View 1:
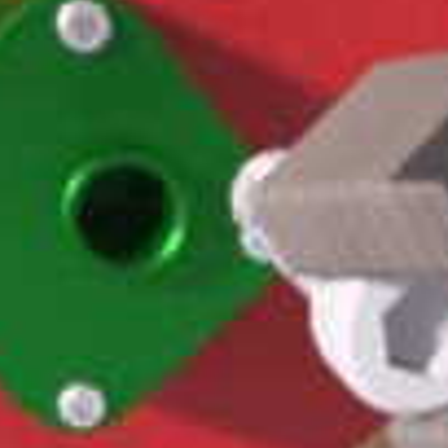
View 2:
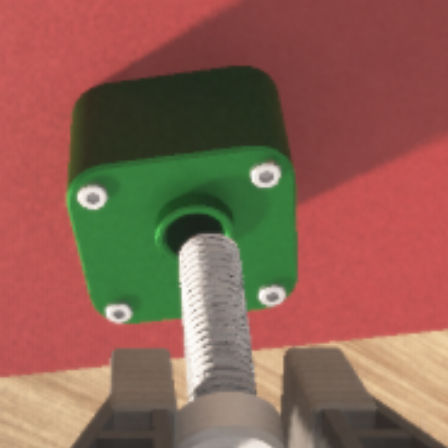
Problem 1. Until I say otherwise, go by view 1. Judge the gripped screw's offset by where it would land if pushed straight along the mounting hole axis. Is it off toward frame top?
Yes
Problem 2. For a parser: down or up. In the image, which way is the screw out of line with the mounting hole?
up
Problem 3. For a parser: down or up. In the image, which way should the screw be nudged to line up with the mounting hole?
down
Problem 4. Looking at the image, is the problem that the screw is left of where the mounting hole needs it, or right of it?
It's right of it.
